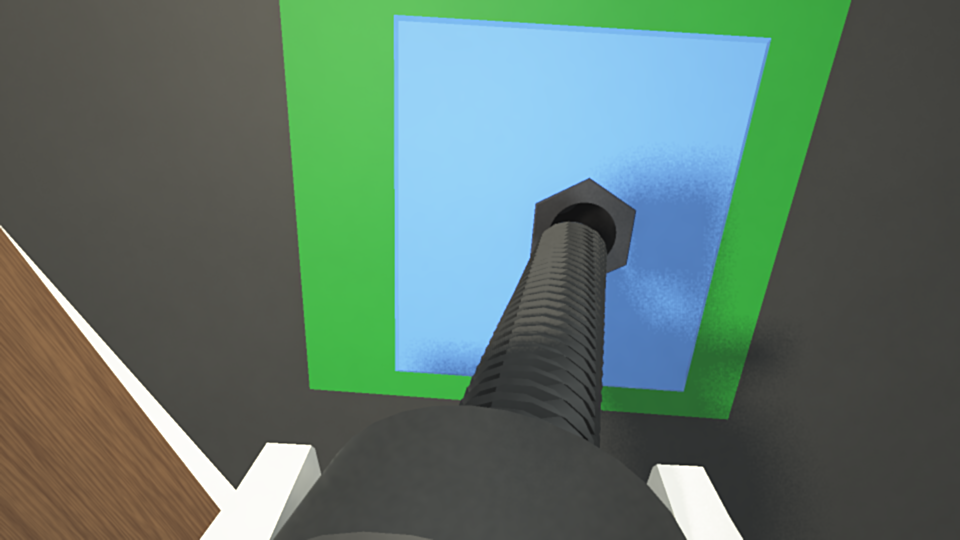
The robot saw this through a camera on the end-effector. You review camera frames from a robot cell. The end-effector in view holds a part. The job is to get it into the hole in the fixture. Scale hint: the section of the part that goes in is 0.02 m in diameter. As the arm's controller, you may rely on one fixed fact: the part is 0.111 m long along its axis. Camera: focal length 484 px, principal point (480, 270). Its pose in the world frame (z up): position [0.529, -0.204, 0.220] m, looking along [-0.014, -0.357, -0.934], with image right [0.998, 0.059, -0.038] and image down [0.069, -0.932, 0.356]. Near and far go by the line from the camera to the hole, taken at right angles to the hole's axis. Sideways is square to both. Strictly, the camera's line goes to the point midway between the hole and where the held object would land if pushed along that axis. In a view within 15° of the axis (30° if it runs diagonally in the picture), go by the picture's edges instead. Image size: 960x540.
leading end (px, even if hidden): (570, 254)
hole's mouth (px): (582, 235)
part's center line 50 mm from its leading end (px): (548, 343)
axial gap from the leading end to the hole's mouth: 16.1 mm
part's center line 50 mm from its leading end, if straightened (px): (608, 345)
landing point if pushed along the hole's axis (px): (563, 237)
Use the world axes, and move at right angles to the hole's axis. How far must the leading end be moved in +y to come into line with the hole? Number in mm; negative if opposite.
1.1
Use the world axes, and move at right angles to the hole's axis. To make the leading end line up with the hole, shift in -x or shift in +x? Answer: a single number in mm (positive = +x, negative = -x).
5.7
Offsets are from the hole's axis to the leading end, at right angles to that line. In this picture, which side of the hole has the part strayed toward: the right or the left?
It has strayed toward the left.
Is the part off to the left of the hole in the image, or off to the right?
It's off to the left.
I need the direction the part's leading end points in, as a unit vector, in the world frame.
[0.21, 0.02, -0.98]
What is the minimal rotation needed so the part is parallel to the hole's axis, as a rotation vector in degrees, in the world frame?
[-1, 12, 0]
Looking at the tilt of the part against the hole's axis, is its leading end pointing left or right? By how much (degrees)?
right, 11°
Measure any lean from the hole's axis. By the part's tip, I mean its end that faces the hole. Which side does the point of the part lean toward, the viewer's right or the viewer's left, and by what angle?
The viewer's right, 11°
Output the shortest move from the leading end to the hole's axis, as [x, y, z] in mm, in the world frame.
[5.7, 1.1, 0.0]
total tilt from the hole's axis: 12°
